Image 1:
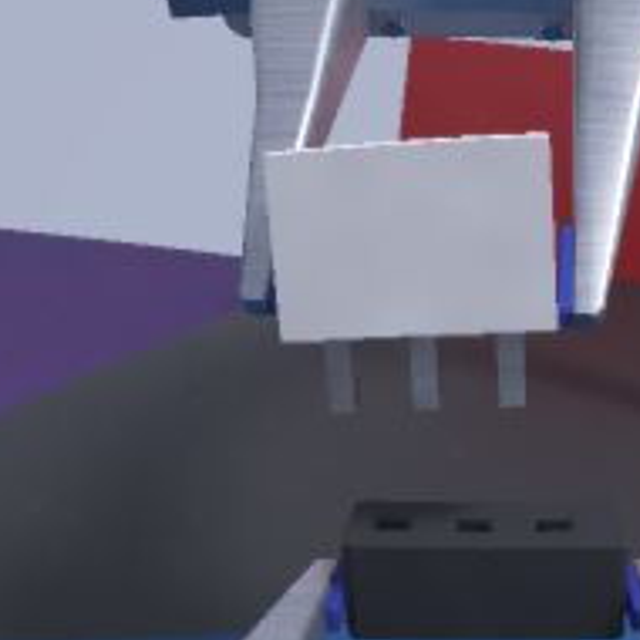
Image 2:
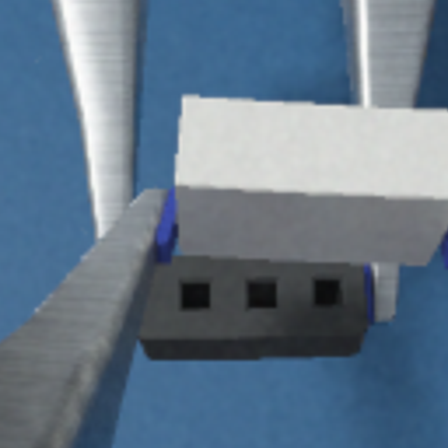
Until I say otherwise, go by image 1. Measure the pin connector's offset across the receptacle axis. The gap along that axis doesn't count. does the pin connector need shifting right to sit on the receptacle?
yes
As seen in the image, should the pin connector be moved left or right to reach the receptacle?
Right
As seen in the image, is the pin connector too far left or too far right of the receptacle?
Too far left
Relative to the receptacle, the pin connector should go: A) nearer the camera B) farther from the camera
B
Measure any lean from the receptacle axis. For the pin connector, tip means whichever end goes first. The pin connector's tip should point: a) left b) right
a
